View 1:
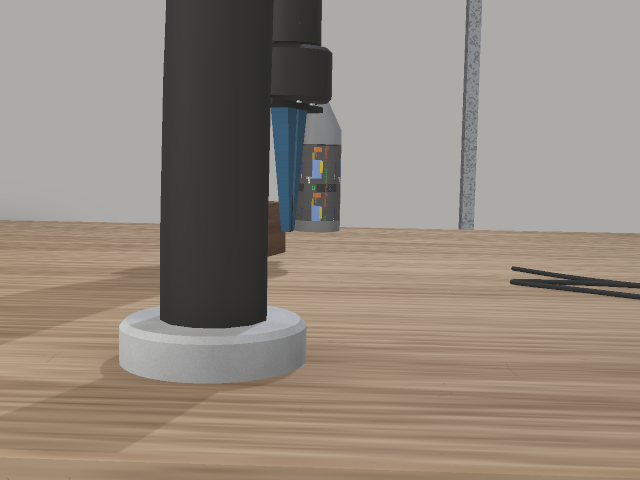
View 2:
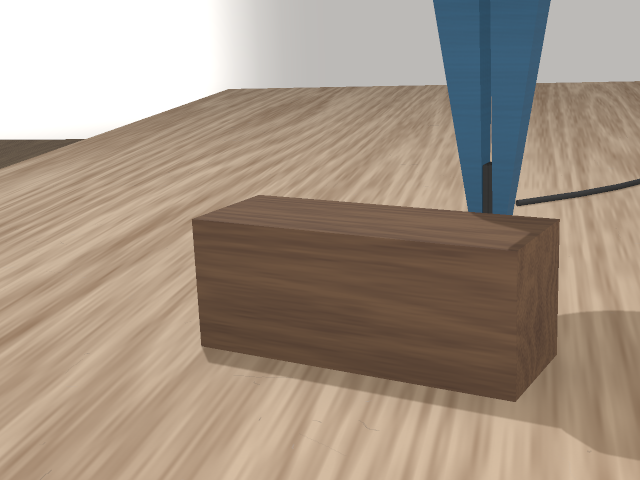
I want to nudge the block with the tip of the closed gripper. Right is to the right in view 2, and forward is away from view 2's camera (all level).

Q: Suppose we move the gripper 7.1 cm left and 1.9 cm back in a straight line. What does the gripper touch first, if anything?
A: The block
